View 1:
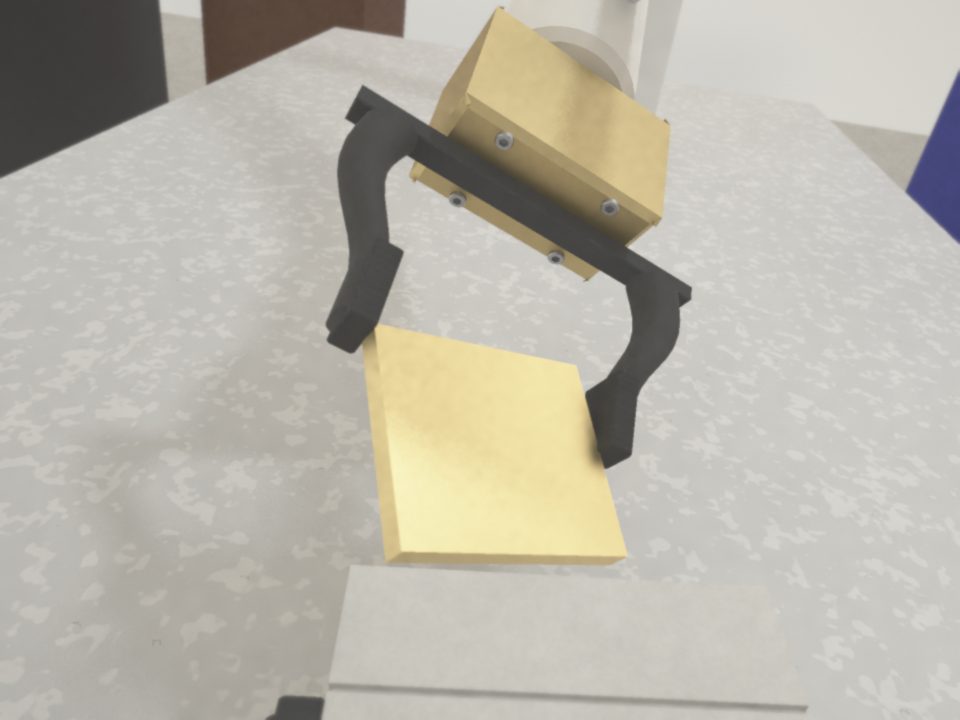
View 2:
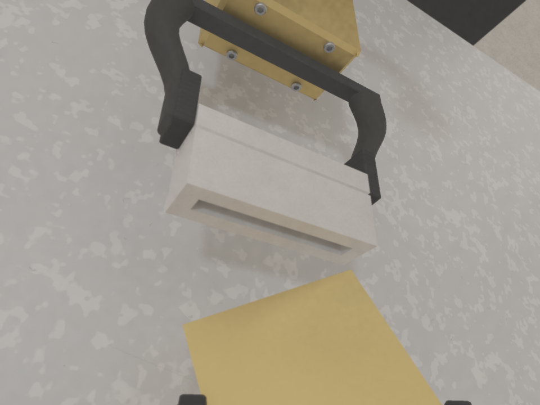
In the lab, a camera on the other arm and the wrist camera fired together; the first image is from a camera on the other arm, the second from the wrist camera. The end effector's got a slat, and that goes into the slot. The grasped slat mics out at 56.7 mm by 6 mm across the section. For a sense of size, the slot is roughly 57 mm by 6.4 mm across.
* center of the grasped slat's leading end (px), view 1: x=517, y=559
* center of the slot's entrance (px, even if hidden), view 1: x=553, y=609
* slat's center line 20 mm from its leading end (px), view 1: x=499, y=467
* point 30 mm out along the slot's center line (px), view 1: x=543, y=483
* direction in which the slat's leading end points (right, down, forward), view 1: [0.17, 0.85, -0.49]
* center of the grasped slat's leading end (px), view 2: x=271, y=300
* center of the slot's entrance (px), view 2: x=277, y=230
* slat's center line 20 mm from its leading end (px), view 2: x=296, y=355
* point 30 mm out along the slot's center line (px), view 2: x=276, y=323
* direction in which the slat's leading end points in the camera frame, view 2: [-0.36, -0.63, 0.69]
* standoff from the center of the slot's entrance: 19.2 mm
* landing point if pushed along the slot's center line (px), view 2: x=272, y=246
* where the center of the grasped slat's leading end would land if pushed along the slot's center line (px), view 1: x=521, y=645
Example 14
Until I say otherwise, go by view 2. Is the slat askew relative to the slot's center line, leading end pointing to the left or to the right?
left
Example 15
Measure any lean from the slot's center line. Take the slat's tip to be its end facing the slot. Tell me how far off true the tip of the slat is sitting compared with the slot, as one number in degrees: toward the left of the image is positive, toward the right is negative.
22°
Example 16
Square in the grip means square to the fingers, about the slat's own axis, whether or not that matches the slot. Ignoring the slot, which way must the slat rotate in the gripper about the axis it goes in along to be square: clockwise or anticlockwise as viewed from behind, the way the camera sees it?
clockwise
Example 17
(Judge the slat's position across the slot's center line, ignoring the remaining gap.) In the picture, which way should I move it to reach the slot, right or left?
right
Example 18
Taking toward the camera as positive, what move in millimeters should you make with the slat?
11.6 mm
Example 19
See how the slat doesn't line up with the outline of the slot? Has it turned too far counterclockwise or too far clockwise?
counterclockwise
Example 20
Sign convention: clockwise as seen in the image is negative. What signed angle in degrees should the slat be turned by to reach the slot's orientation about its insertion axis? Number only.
-28
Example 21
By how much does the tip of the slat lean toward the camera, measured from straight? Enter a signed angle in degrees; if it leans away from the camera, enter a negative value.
-14°
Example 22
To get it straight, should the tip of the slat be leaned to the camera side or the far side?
Lean it 14° to the camera side.
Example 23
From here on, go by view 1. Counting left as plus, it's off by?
6.0 mm
